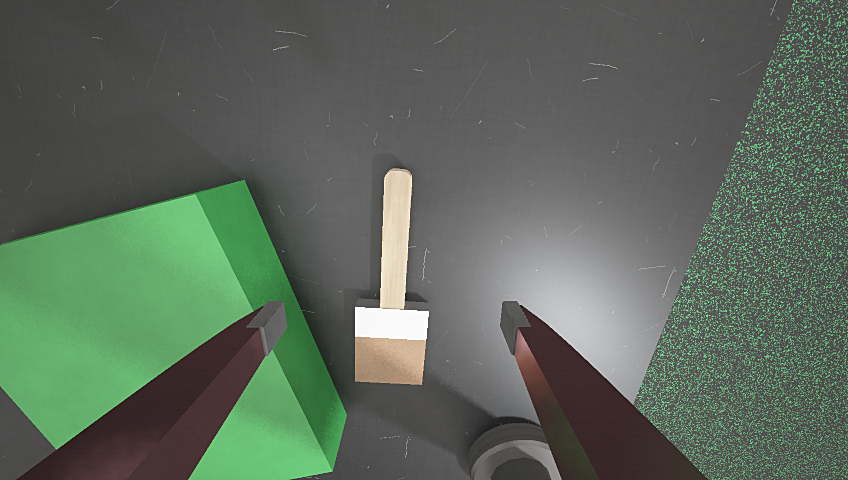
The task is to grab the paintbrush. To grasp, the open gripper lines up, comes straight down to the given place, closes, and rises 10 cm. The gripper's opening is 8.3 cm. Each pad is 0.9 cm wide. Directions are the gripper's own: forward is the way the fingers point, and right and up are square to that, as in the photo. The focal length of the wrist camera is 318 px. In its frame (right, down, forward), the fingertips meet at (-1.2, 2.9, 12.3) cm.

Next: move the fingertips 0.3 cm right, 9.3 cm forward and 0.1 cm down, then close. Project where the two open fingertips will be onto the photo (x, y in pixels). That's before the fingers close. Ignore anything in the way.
(346, 237) and (471, 237)

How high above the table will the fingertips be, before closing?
2.1 cm

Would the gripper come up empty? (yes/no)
yes

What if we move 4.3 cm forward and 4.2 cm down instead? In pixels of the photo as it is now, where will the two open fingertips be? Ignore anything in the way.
(327, 336) and (475, 336)

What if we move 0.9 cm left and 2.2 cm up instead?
(251, 261) and (480, 262)

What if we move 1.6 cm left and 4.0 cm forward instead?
(285, 269) and (449, 269)

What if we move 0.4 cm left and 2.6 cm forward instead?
(298, 283) and (478, 283)

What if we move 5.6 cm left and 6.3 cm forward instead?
(230, 253) and (376, 253)

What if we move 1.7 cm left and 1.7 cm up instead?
(233, 274) and (459, 274)

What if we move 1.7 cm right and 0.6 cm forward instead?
(334, 305) and (538, 305)

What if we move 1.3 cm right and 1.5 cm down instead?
(322, 345) and (529, 344)
